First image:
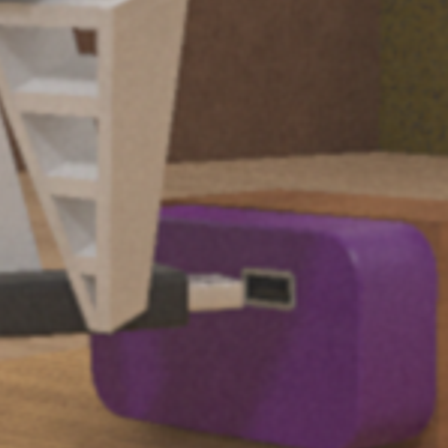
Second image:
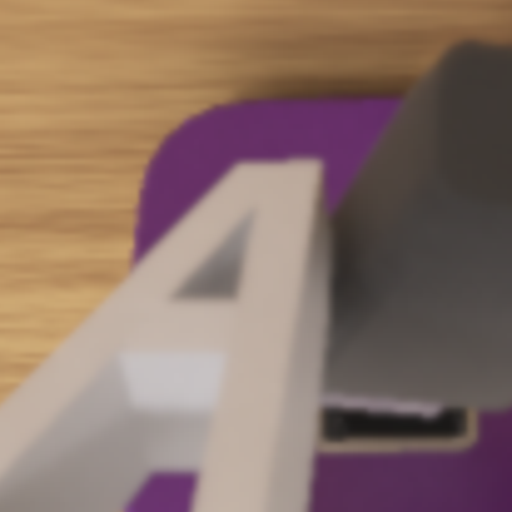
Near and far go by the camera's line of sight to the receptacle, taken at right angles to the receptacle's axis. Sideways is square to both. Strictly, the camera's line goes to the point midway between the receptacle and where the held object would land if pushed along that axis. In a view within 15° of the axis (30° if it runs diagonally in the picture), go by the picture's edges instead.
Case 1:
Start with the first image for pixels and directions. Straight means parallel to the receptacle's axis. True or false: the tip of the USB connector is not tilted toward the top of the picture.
True
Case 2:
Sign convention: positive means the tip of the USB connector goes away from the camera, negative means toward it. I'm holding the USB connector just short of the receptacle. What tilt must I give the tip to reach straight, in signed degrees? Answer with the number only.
20
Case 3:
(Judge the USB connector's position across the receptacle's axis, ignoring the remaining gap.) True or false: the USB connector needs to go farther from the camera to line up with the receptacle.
True
